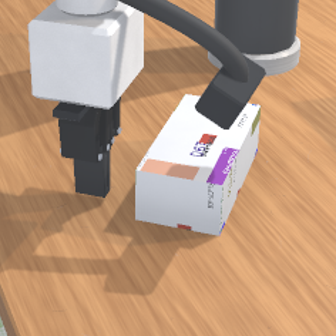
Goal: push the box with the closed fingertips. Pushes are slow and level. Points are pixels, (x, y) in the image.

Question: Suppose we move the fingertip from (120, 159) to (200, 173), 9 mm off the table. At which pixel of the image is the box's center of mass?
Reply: (201, 159)

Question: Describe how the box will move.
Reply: It slides along with almost no turn.
